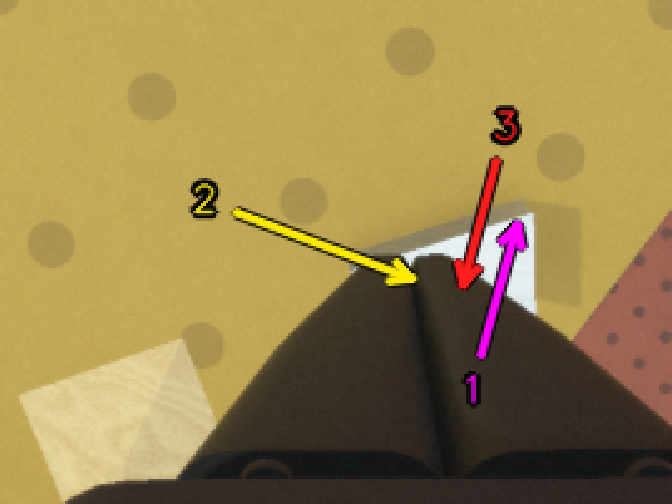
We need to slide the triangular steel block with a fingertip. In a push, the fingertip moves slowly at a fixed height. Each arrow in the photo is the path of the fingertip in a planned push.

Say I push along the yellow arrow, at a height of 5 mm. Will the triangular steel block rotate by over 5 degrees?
Yes
